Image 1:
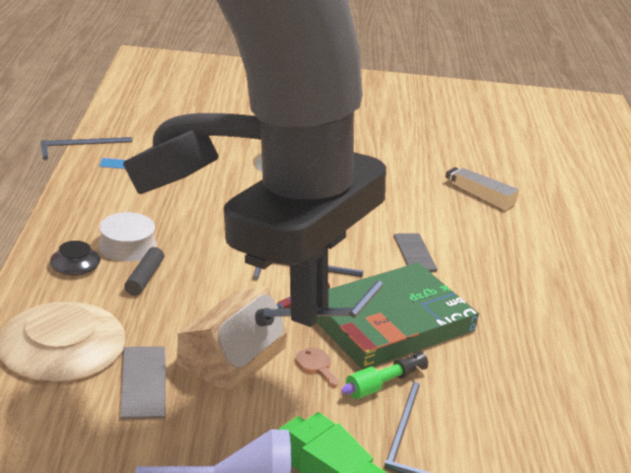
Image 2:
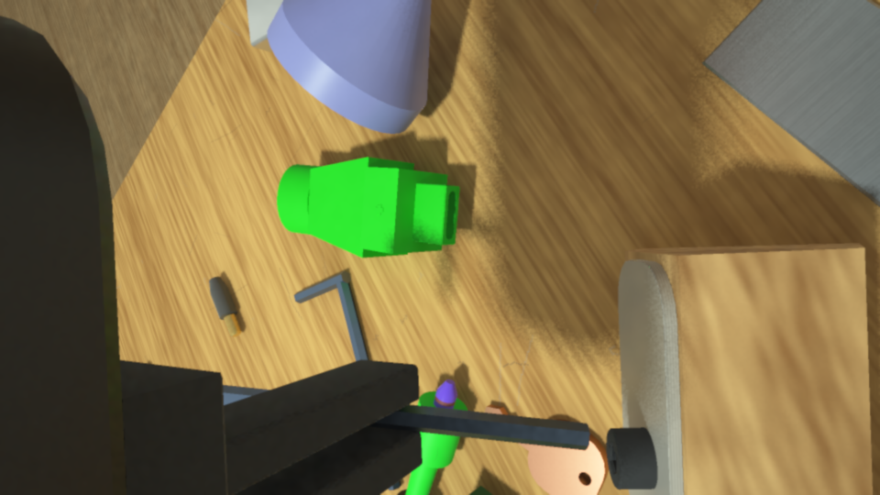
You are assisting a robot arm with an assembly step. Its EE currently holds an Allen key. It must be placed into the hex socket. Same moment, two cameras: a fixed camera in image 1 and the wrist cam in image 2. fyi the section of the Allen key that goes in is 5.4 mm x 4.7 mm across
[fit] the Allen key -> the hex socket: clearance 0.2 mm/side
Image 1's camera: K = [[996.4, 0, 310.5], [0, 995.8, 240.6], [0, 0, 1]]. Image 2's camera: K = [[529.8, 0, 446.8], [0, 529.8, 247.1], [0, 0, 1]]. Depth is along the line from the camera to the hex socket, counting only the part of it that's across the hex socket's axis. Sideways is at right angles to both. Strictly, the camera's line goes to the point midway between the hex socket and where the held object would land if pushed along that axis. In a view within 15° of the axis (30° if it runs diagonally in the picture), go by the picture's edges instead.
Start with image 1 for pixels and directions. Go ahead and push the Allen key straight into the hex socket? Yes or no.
No. Tilt the Allen key's tail end 5 degrees toward the top of the picture and 5 degrees further from the camera, pivoting on its tip. Turn it 11 degrees clockwise, as seen from its tail end. Move the Allen key 2.9 mm toward the bottom of the picture and 8.6 mm further from the camera. Then guide it straight in.
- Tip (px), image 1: [265, 312]
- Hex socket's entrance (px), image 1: [268, 316]
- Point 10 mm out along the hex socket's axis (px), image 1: [279, 315]
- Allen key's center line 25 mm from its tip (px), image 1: [290, 312]
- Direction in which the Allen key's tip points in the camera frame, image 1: [-0.69, 0.06, 0.72]
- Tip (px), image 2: [587, 437]
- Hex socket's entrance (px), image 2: [612, 458]
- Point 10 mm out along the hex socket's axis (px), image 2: [565, 459]
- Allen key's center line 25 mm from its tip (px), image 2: [466, 423]
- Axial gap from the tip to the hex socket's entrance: 6.2 mm
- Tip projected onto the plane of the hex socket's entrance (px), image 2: [618, 436]
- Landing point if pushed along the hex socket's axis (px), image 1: [259, 313]
